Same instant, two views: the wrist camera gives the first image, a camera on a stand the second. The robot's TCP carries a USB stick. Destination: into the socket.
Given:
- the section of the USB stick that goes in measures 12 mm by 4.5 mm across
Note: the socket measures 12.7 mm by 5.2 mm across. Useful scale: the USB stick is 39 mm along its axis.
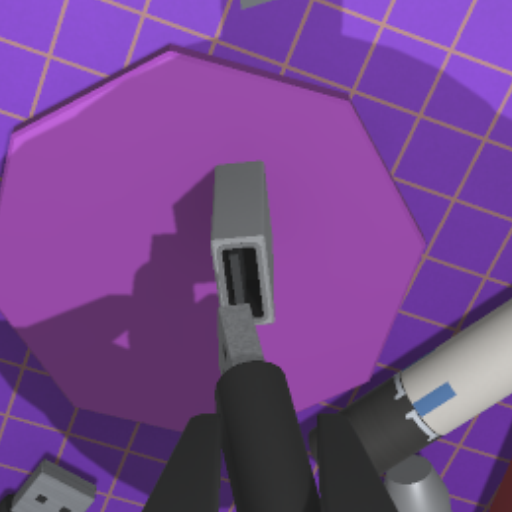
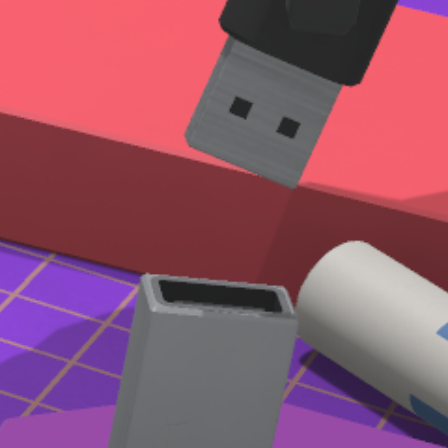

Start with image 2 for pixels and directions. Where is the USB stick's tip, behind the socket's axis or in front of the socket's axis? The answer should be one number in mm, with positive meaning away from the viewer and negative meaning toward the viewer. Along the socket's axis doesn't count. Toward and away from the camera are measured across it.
-1.4

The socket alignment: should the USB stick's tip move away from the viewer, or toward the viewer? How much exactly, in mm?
1.4 mm away

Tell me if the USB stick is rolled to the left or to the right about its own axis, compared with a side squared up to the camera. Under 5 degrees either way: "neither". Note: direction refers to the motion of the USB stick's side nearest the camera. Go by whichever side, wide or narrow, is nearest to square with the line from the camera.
Right

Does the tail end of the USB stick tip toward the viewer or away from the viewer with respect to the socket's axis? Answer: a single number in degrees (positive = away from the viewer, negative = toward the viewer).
+14

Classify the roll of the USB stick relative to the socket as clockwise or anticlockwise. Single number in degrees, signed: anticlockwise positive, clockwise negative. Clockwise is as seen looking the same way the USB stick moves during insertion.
-6
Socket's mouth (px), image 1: (243, 284)
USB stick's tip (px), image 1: (233, 333)
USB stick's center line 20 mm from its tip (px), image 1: (261, 442)
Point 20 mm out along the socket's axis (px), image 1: (241, 356)
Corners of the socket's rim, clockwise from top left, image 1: (221, 249), (255, 246), (264, 317), (231, 320)
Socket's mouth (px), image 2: (220, 296)
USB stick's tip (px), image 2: (238, 163)
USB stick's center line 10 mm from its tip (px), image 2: (279, 74)
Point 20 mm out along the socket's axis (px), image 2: (256, 121)
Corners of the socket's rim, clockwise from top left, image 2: (157, 279), (275, 290), (284, 313), (164, 302)
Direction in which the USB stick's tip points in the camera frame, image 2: [-0.41, 0.90, 0.15]
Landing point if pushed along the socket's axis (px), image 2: (210, 300)
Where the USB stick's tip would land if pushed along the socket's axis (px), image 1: (234, 277)

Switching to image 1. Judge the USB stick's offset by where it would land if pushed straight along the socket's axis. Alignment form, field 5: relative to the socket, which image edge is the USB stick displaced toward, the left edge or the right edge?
Left edge

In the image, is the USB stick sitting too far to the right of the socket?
No
